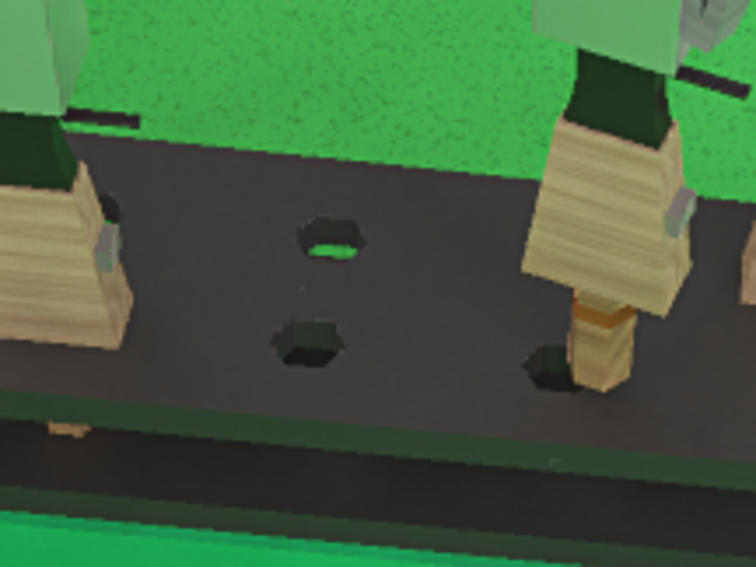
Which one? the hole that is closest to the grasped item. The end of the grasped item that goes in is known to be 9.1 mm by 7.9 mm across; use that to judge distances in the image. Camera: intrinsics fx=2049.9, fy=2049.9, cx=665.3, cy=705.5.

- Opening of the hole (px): (559,367)
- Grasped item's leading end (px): (598,368)
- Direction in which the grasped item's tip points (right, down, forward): [-0.08, 0.55, 0.83]
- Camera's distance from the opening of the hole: 29.0 cm
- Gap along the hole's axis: 2 mm
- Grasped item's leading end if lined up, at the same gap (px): (560,359)
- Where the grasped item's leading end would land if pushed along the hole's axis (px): (598,376)
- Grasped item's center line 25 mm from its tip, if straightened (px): (612,226)
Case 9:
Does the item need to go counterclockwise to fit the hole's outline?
Yes
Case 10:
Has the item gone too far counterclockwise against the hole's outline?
No
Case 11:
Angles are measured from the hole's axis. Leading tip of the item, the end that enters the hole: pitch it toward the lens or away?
Toward the lens
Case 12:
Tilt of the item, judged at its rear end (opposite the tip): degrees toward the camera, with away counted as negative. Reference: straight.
3.7°
